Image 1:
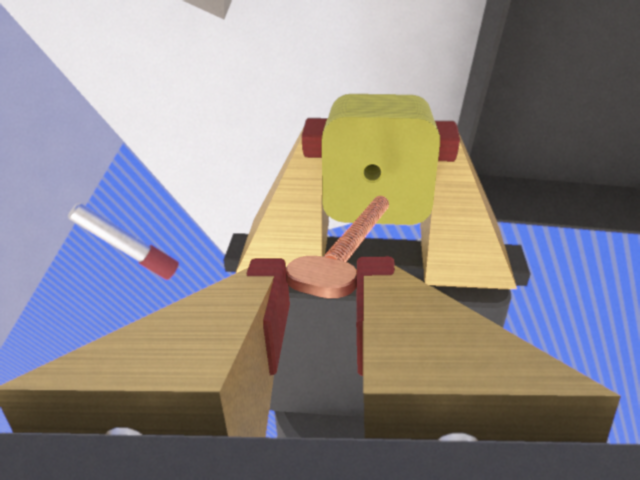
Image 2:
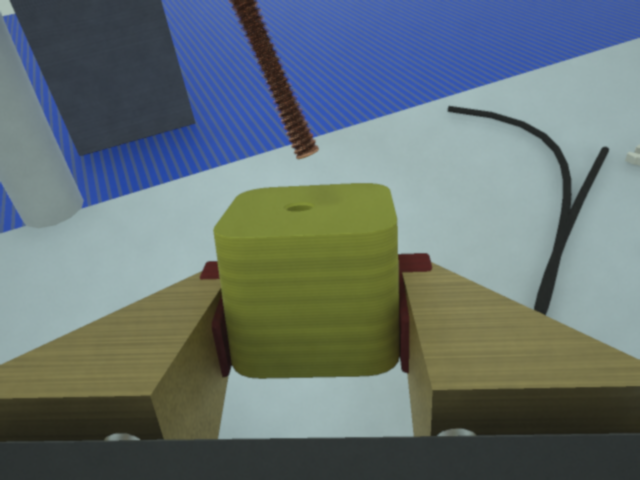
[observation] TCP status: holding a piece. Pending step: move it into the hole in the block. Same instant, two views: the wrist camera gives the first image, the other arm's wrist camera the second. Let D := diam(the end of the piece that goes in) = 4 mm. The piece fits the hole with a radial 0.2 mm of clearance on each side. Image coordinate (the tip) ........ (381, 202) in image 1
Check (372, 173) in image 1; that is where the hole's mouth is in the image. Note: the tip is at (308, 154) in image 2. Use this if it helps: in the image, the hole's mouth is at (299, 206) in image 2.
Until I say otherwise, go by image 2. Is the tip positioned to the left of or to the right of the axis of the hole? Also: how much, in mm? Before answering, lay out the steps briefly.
Tip at (308, 154), hole at (299, 206)
Gap along the axis ≈ 9.4 mm
Pushed straight in, it lands at (312, 212)
Its miss has a component of 12.3 px to the right
Scale that way ≈ 6.13 px/mm
Offset = 12.3 / 6.13 = 2.0 mm
Answer: right, 2.0 mm

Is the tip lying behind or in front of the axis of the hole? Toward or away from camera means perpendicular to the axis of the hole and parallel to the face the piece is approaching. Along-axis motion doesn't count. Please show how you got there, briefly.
Image 2: tip at (308, 154), hole at (299, 206)
Image 1: tip at (381, 202), hole at (372, 173)
Let g be the gap along the axis, d the offset away from image 2's camera, and s the offset to the right in image 2
s ≈ 2.0 mm
In image 2 it looks 7.9 mm out along the axis: 0.96 g + 0.29 d = 7.9
In image 1 it looks 6.9 mm out along the axis: 0.36 g - 0.93 d - 0.09 s = 6.9
Solving: g = 9.4 mm, d = -4.0 mm
Answer: in front
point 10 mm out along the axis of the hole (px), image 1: (371, 188)
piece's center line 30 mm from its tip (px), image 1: (331, 263)
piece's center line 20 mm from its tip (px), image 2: (253, 25)
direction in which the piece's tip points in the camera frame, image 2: [0.38, 0.87, 0.32]
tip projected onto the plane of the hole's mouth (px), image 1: (381, 187)

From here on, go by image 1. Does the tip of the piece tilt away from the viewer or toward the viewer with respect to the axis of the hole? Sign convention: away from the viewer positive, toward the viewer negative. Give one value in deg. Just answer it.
0
